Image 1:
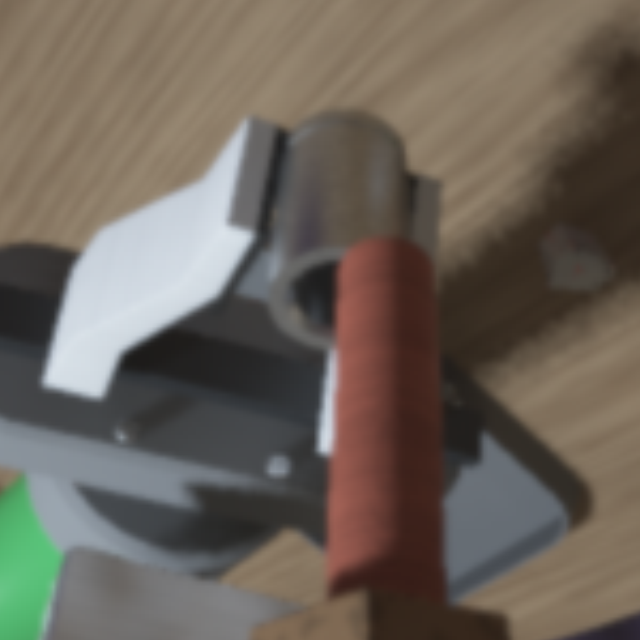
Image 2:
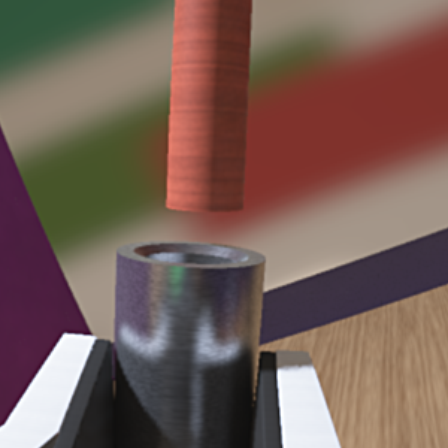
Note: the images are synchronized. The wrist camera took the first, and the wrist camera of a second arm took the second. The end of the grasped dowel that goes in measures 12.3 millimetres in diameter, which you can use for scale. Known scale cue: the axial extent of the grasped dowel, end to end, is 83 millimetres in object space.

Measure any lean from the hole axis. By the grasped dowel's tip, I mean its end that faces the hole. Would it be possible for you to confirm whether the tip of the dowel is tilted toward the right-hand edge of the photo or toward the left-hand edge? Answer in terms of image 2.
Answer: It is tilted toward the right-hand edge.

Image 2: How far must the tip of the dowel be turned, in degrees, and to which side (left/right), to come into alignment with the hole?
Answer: 2 degrees, left

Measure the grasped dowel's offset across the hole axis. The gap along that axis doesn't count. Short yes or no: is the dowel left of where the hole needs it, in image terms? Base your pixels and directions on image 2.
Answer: No

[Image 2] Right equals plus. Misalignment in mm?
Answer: 1.6 mm

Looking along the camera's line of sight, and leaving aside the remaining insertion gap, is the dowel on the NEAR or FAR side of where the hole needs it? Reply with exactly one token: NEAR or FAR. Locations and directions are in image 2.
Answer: FAR

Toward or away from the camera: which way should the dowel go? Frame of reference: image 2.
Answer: Toward the camera
